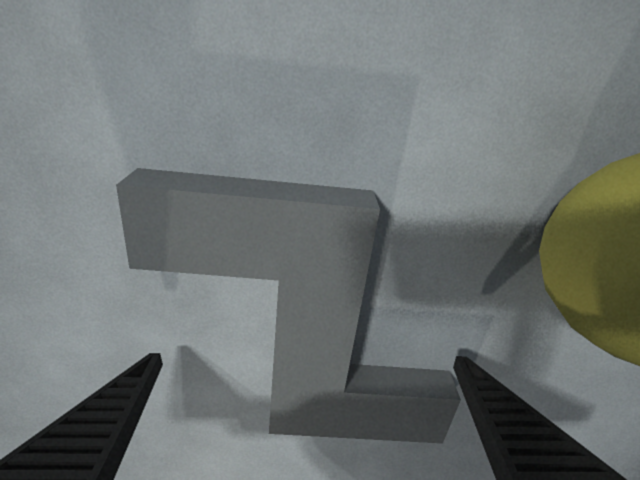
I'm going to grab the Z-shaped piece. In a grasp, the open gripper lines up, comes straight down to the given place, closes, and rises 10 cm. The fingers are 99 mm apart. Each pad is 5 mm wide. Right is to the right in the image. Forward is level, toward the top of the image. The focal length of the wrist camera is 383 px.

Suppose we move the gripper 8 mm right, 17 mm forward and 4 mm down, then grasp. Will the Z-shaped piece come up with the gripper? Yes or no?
Yes
